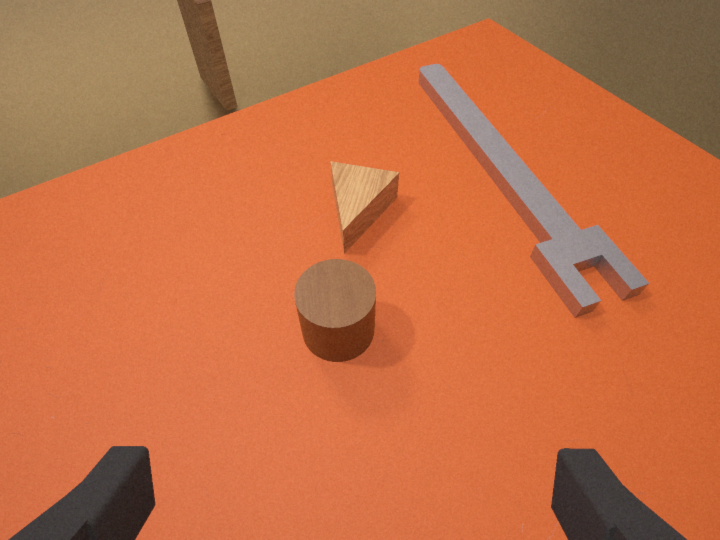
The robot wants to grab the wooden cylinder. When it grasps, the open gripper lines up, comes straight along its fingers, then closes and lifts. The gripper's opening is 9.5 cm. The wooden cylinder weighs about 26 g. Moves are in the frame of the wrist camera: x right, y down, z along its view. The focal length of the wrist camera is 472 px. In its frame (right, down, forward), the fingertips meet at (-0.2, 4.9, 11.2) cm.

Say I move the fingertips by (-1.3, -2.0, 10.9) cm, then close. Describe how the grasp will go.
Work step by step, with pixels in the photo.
Open fingertips: (227, 332) and (430, 332)
Their height above the table: 2.8 cm
Way in: clear.
The fingers overlap it by 0.7 cm from their tips.
They meet a corner or a slope.
That's too steep for friction to hold.
Answer: It slips out as the fingers close.
